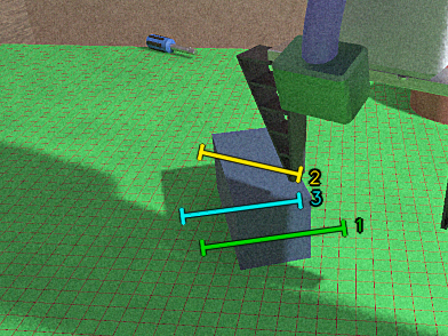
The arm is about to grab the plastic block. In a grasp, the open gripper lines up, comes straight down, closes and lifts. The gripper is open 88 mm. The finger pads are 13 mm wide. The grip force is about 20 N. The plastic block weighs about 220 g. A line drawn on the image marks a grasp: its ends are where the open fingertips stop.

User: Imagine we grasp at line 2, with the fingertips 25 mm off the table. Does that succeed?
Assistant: No.
